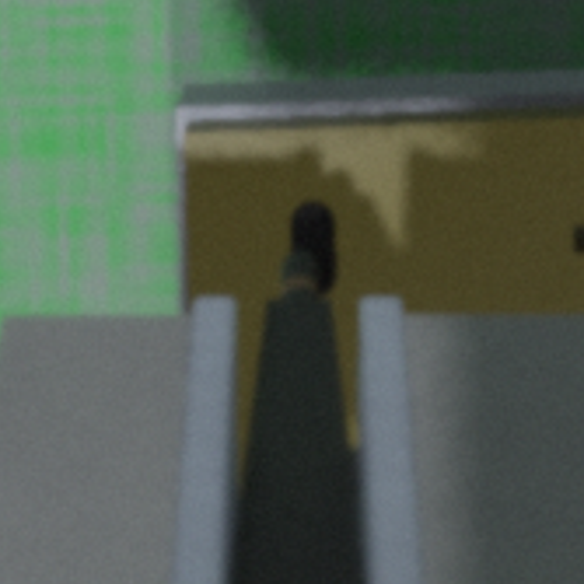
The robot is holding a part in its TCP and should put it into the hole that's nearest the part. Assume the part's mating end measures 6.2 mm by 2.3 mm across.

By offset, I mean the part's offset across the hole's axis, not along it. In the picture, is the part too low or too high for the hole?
It's too high in the picture.
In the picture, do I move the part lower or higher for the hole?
Move it lower in the picture.
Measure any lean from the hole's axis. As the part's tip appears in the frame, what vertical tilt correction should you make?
Tip tilted down
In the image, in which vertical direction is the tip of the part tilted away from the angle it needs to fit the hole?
Up
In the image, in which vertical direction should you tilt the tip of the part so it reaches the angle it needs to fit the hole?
Down
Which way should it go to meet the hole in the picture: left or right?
Right
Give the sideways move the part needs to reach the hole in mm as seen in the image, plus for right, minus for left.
+1 mm
